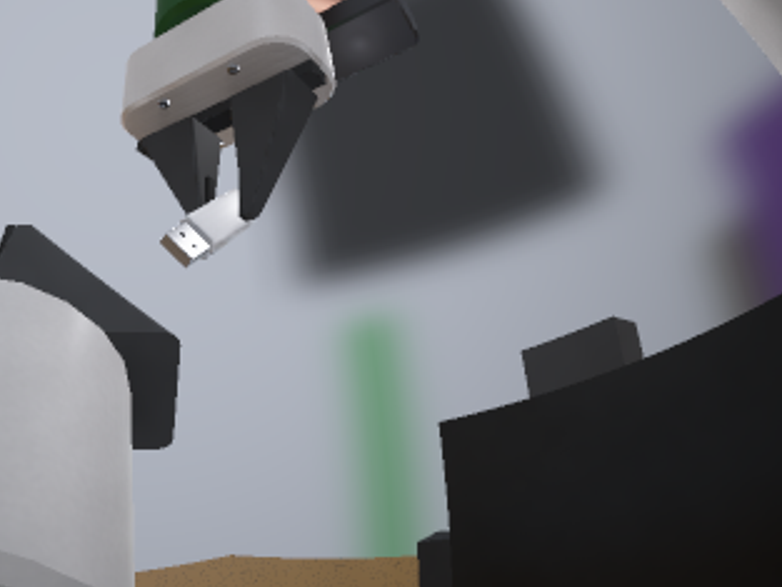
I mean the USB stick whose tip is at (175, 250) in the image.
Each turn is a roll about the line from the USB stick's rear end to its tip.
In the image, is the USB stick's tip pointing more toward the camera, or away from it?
toward
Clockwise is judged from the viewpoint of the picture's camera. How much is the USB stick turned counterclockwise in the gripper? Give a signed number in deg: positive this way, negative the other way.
28.5
